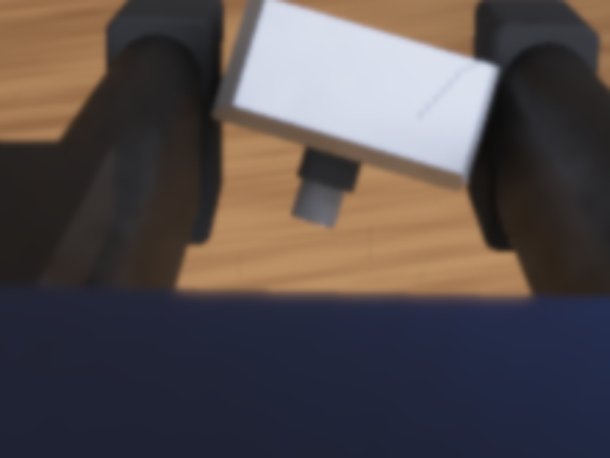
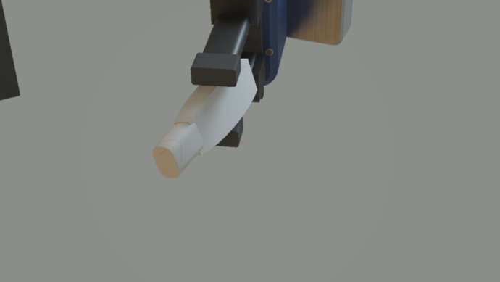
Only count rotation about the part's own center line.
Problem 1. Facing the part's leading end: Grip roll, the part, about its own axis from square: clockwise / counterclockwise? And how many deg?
16 deg counterclockwise
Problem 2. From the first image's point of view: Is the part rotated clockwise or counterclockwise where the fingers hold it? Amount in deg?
16 deg clockwise
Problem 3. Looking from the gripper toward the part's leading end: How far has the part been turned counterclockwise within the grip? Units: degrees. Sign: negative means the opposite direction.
-16
